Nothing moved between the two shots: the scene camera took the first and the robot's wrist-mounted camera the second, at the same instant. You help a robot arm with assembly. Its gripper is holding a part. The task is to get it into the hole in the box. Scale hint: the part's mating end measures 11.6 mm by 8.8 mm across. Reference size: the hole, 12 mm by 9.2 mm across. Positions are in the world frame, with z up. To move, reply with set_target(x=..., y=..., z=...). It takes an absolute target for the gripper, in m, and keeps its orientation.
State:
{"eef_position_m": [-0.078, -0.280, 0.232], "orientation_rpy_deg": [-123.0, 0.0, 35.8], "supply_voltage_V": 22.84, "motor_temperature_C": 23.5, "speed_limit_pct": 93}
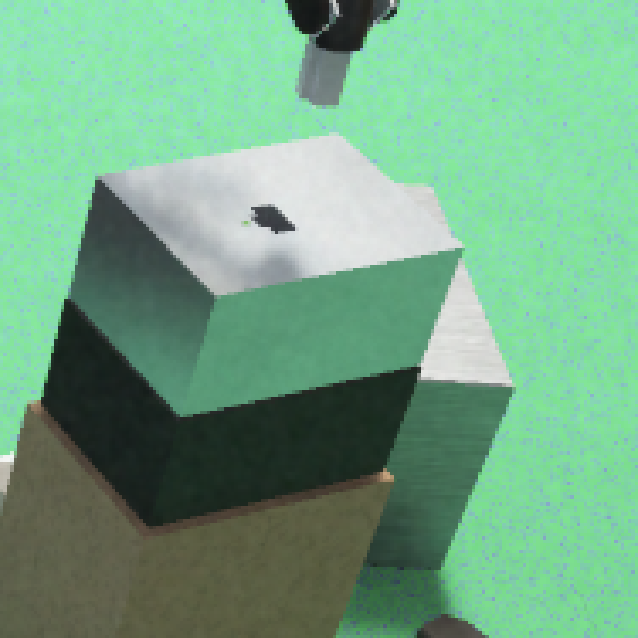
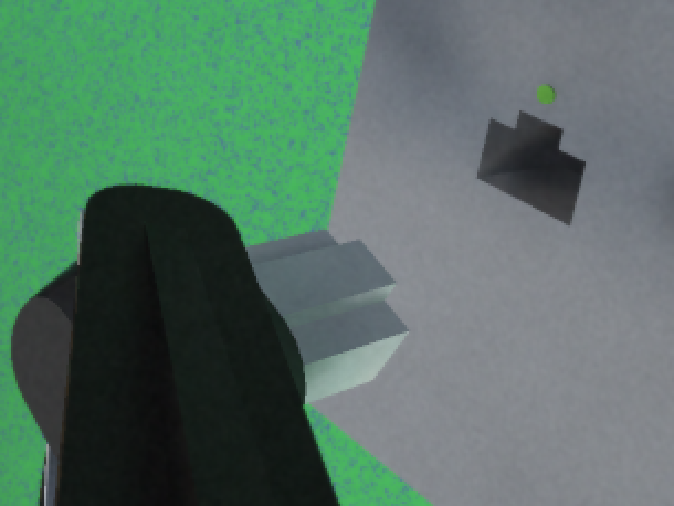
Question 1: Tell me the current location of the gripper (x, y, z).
[-0.078, -0.280, 0.232]

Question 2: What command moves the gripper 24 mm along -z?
set_target(x=-0.078, y=-0.280, z=0.208)
